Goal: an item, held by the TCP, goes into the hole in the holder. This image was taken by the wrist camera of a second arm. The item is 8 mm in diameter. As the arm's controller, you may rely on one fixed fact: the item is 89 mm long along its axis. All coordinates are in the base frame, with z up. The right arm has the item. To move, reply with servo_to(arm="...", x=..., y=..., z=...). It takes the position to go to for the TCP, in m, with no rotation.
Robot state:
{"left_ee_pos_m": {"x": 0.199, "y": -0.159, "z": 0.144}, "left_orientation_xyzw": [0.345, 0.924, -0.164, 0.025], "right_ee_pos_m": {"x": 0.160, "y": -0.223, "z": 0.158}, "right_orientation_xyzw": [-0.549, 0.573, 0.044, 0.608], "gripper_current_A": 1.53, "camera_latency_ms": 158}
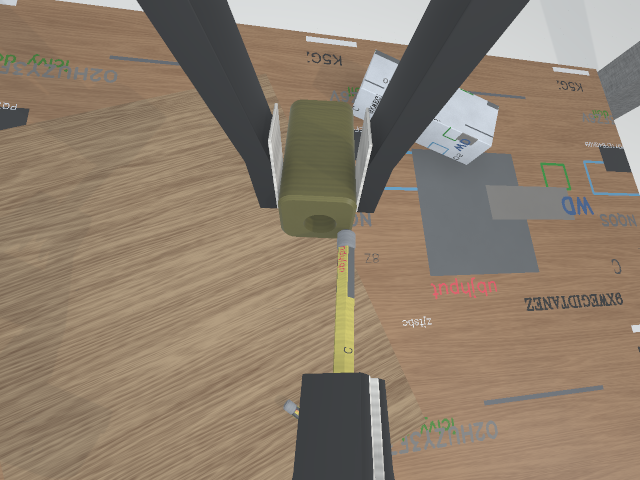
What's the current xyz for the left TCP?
{"x": 0.199, "y": -0.159, "z": 0.144}
